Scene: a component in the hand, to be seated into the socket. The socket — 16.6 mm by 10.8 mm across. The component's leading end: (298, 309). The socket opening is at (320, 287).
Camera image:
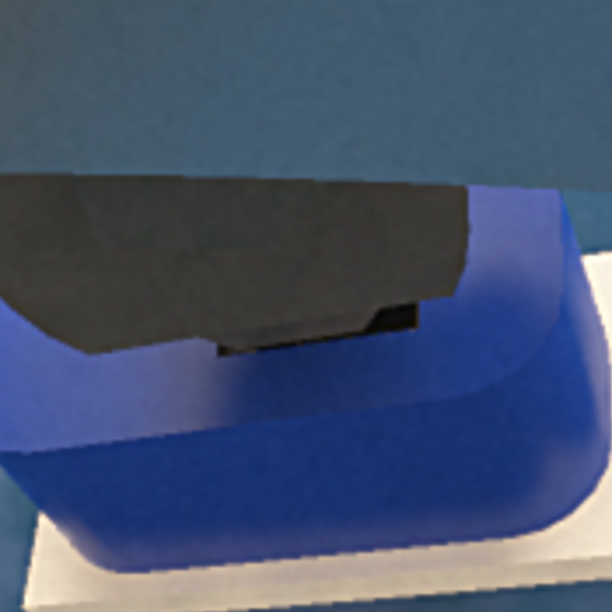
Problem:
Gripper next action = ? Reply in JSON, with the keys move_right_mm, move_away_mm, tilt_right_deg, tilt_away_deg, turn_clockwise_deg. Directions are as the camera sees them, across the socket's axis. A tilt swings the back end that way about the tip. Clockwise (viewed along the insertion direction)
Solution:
{"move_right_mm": 2.4, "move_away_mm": 1.7, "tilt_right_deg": -5, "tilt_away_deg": 4, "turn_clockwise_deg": 6}
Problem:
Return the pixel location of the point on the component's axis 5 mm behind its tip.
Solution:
(283, 273)
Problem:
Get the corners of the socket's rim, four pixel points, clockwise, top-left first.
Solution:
(233, 252), (418, 222), (414, 325), (221, 353)
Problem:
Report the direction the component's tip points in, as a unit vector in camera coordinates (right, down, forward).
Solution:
[0.33, 0.46, 0.82]
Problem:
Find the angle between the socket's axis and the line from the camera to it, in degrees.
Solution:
43
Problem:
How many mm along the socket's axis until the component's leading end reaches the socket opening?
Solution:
0.8 mm
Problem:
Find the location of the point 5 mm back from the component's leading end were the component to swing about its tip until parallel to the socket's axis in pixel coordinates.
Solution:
(277, 272)
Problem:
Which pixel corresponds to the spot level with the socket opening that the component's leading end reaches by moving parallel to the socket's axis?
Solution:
(301, 314)
